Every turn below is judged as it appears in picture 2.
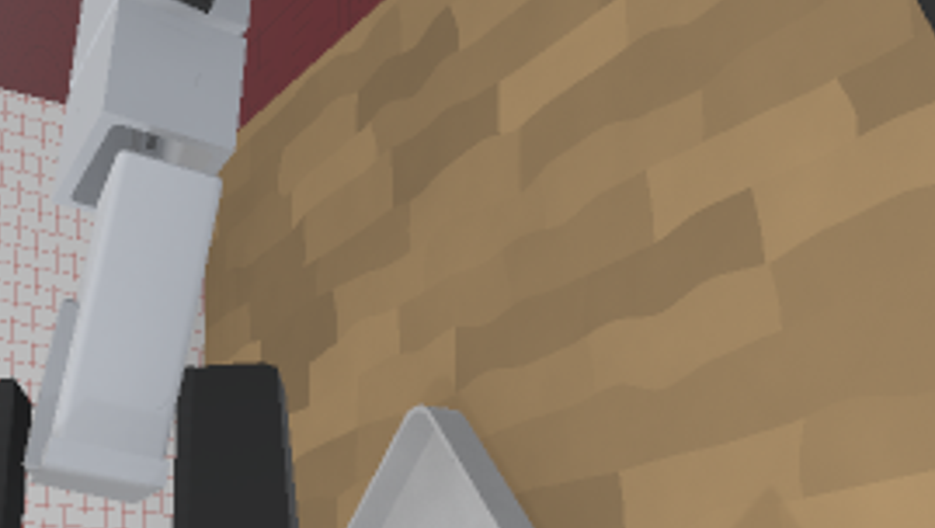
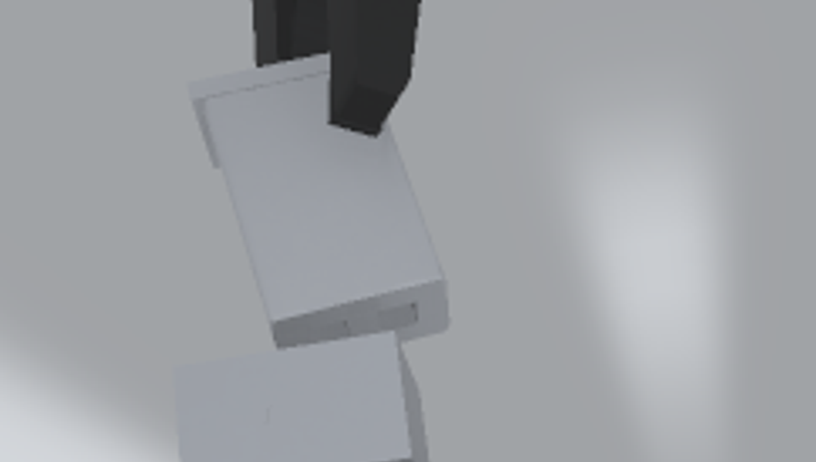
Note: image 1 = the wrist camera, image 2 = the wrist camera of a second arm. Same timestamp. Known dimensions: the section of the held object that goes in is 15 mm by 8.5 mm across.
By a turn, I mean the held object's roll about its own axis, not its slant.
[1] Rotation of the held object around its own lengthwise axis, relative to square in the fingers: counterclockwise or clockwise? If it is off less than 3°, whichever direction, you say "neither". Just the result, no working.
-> counterclockwise

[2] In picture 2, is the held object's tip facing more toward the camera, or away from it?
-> toward
